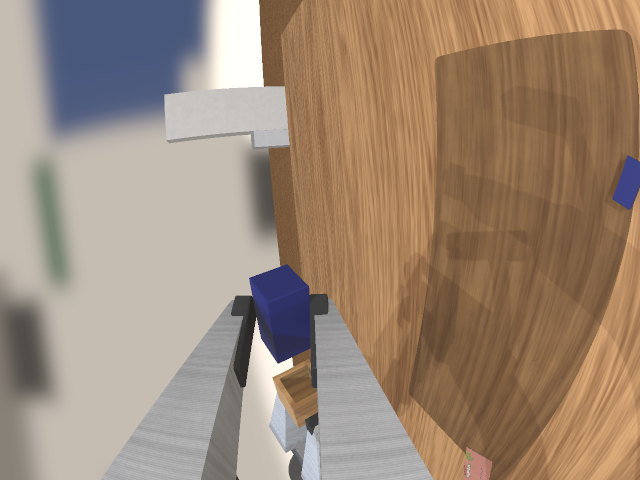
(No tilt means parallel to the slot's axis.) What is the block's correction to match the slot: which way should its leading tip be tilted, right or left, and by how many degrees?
Right, 3 degrees
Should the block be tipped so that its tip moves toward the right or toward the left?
Its tip should move toward the right.
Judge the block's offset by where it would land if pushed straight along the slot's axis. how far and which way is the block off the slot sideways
3 mm left
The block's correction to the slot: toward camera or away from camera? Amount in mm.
Toward camera, 3 mm.
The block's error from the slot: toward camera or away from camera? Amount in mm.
Away from camera, 3 mm.
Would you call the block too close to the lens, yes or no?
No
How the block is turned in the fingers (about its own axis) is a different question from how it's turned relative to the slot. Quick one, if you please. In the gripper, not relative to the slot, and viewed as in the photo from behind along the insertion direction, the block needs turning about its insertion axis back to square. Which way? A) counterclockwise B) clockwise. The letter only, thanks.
B
